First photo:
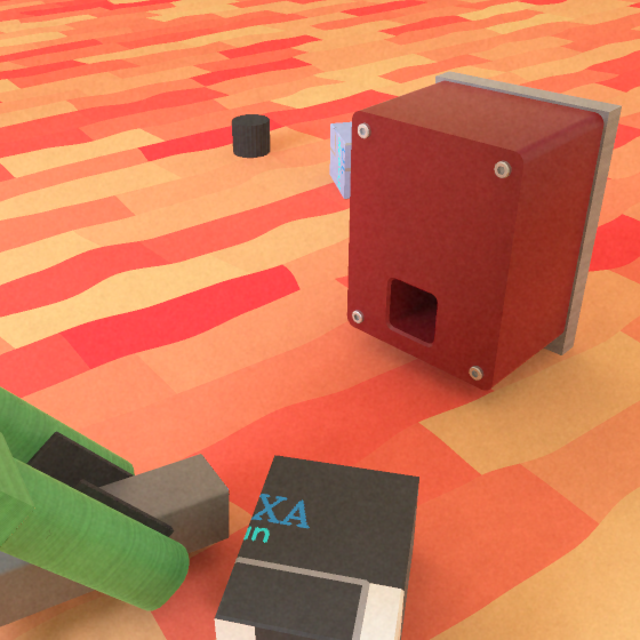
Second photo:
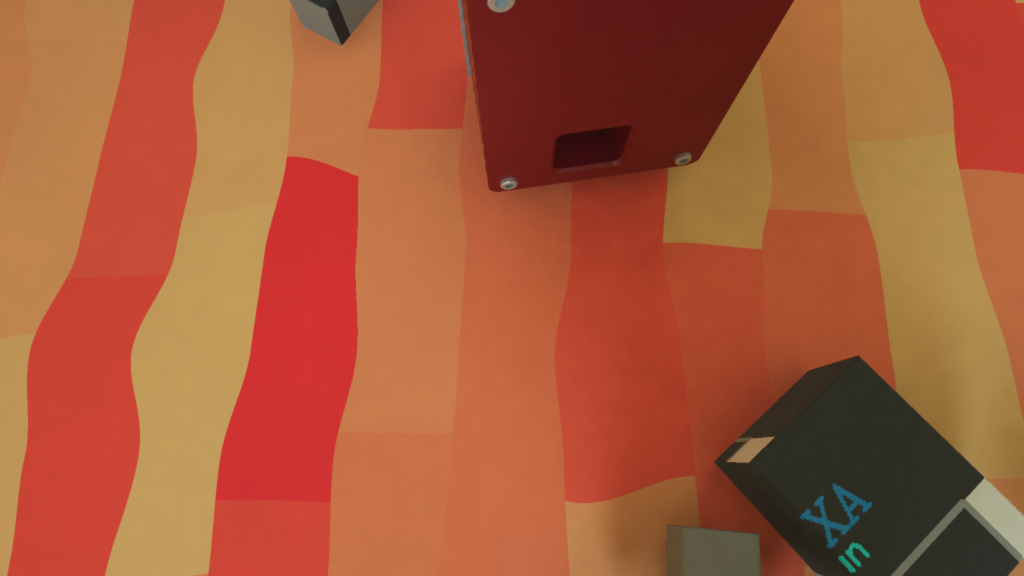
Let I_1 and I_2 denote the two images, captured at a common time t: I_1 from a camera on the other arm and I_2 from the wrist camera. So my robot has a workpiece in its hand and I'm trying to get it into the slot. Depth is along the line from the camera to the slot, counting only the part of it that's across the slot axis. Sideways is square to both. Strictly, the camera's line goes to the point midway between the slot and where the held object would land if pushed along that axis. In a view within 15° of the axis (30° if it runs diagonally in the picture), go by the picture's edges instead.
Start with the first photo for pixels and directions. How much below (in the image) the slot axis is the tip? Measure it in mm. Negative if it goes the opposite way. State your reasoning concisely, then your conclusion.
Tip at x=214, y=495, slot at x=410, y=312
Gap along the axis ≈ 91.9 mm
Pushed straight in, it lands at x=435, y=347
Its miss has a component of 42.9 px down in the image
Scale that way ≈ 3.16 px/mm
Offset = 42.9 / 3.16 = 13.6 mm
Answer: 13.6

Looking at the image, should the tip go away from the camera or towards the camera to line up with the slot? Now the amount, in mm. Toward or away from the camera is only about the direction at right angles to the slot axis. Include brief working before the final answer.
The first photo: tip at x=214, y=495, slot at x=410, y=312
The second photo: tip at x=710, y=528, slot at x=591, y=150
Let g be the gap along the axis, d the offset away from the first photo's camera, and s the offset downward in the first photo
s ≈ 13.6 mm
In the first photo it looks 65.1 mm out along the axis: 0.72 g + 0.7 d - 0.03 s = 65.1
In the second photo it looks 8.5 mm across the axis (right is positive): -0.81 d + 0.59 s = 8.5
Solving: g = 91.6 mm, d = -0.6 mm
Answer: 0.6 mm away

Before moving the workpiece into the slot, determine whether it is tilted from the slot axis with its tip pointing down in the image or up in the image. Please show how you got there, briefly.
Tip at x=214, y=495
50 mm back along its center line: x=13, y=567
If it were straight, that would be at x=36, y=614
The difference has a component of 52.0 px up in the image
At about 4.63 px/mm, that's 52.0 / 4.63 = 11.2 mm
Its back end leans asin(11.2 / 50) = 13° that way, so its tip points down in the image
Answer: Down

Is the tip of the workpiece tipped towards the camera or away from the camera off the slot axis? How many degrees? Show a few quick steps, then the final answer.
If it were straight, the workpiece would be seen about 65° from end-on
It's seen about 71° from end-on
Its back end leans 71 - 65 = 6° away from the camera, so its tip points towards the camera
Answer: 6° towards
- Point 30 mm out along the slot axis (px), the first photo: x=348, y=350
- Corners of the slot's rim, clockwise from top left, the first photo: x=389, y=278, x=436, y=297, x=431, y=346, x=387, y=325
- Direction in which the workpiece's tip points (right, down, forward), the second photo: [0.09, -0.93, 0.34]
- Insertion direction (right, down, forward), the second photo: [-0.15, -0.95, 0.28]
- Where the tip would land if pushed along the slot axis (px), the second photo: x=626, y=161
